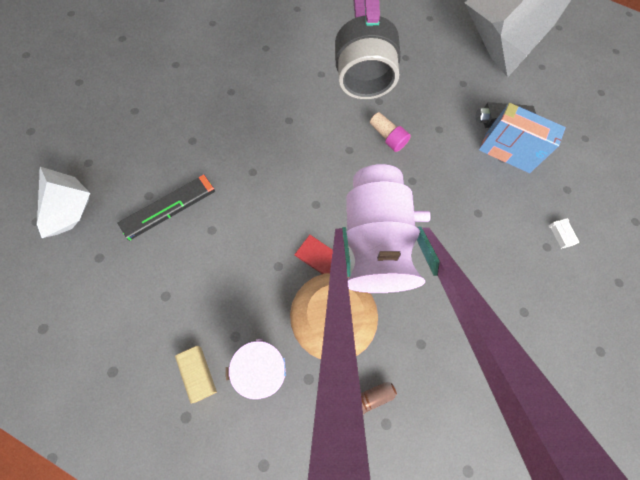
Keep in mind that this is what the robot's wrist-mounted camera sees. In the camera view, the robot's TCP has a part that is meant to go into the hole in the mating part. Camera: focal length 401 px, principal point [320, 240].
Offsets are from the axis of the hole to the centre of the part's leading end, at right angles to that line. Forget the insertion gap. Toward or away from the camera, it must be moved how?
Away from the camera

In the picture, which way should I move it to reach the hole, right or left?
left
